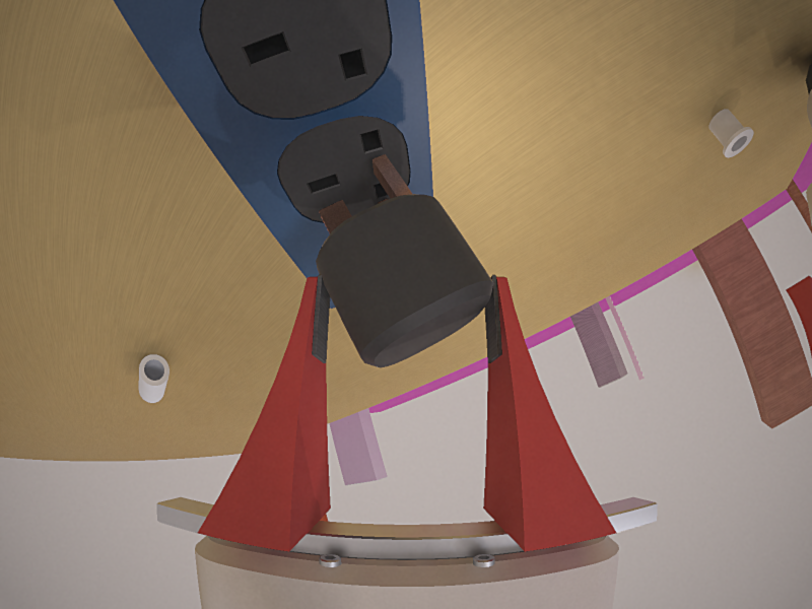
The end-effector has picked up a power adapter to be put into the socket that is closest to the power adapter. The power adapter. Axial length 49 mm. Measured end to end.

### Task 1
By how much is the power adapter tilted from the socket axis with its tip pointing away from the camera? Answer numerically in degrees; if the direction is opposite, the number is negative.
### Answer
-5

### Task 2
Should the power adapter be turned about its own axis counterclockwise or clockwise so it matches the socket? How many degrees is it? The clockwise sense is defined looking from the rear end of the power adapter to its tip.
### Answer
counterclockwise, 4°

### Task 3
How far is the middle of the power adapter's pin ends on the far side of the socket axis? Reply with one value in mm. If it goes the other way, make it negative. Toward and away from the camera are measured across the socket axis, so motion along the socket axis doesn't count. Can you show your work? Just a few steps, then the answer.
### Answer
Tip at [353, 197], socket at [347, 176]
Gap along the axis ≈ 3.6 mm
Pushed straight in, it lands at [351, 189]
Its miss has a component of 13.0 px farther from the camera
Scale that way ≈ 2.17 px/mm
Offset = 13.0 / 2.17 = 6.0 mm
Answer: 6.0

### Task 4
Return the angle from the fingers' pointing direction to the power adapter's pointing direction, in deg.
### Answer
28°

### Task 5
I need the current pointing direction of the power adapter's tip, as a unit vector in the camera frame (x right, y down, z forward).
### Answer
[-0.48, -0.84, 0.27]

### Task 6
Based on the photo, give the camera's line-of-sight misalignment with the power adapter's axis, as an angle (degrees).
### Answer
55°

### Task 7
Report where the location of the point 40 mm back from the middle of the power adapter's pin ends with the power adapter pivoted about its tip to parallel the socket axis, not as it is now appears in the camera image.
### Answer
[384, 314]
